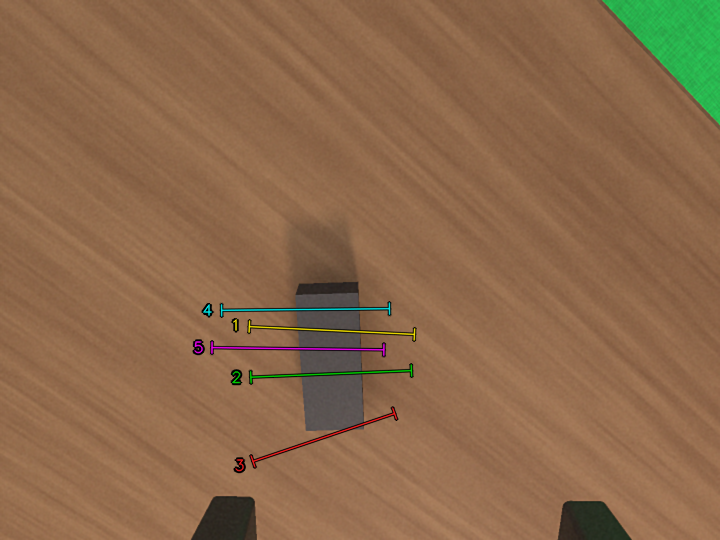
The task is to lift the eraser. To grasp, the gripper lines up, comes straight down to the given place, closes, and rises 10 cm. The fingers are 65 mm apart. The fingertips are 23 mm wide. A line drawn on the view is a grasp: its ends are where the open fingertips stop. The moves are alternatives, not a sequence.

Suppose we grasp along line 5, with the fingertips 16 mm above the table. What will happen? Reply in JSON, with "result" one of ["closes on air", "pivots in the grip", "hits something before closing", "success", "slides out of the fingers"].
{"result": "closes on air"}

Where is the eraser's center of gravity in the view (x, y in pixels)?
[331, 357]

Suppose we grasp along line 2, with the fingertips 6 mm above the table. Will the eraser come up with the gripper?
Yes.

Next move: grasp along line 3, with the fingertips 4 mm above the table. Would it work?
No
